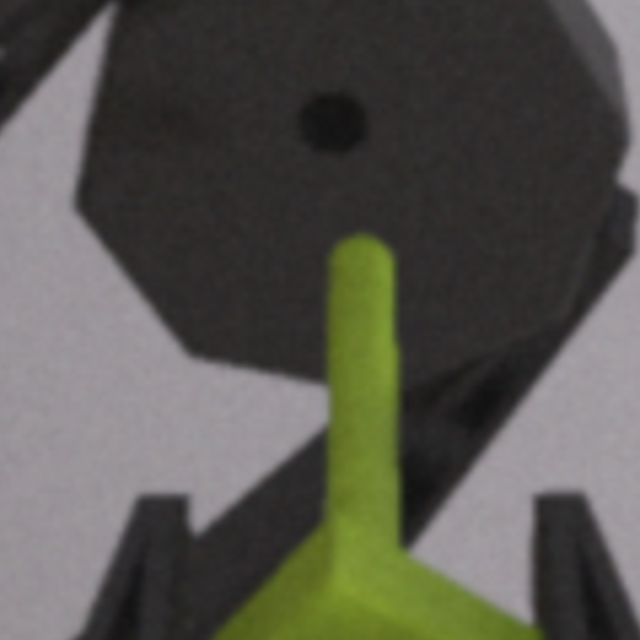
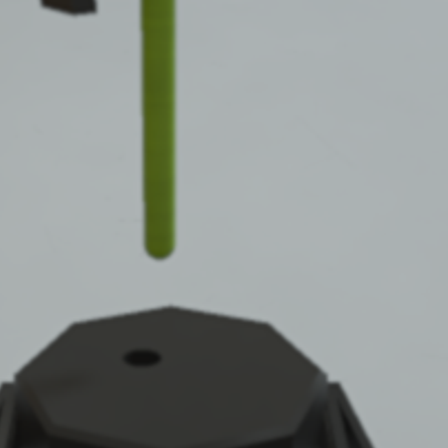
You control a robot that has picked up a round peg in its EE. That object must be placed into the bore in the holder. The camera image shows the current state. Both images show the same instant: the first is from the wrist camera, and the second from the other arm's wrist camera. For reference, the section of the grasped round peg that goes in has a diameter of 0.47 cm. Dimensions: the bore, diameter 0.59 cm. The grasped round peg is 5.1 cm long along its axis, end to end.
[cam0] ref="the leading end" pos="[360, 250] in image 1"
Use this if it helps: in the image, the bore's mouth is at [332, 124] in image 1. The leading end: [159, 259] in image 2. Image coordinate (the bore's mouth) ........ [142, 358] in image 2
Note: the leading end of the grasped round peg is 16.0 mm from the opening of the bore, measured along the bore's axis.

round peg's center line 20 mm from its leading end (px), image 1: [361, 410]
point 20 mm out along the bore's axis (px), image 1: [331, 263]
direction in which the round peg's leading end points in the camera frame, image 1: [-0.02, -0.59, 0.81]
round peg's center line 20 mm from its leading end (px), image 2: [158, 121]
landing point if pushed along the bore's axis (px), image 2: [160, 357]
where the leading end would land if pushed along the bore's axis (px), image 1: [360, 140]
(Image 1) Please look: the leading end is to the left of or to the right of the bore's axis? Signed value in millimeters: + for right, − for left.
2.2
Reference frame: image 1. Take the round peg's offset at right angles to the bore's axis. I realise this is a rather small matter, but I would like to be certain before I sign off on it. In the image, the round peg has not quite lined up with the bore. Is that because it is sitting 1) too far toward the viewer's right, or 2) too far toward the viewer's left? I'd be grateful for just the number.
1
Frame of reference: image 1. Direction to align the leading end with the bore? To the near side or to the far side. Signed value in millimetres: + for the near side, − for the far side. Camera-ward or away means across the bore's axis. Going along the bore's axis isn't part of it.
1.6
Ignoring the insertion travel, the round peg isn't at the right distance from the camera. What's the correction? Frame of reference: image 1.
Bring it closer to the camera.
